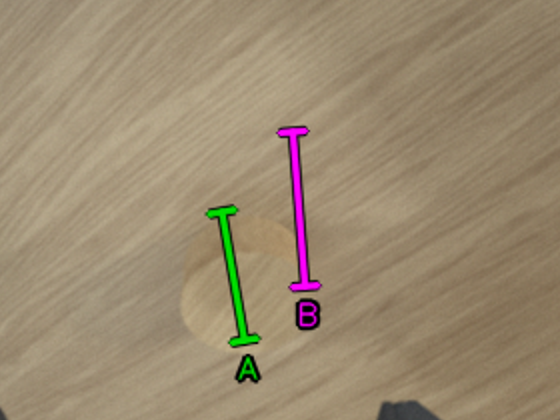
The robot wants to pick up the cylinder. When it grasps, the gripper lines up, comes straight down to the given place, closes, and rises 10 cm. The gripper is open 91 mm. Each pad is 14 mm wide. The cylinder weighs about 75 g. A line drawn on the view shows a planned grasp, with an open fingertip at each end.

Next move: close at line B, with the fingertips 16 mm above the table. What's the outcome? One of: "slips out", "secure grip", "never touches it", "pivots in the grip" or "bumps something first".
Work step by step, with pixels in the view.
Open fingertips: [292, 131] and [305, 286]
Way in: a finger hits the cylinder at [313, 309].
Answer: bumps something first
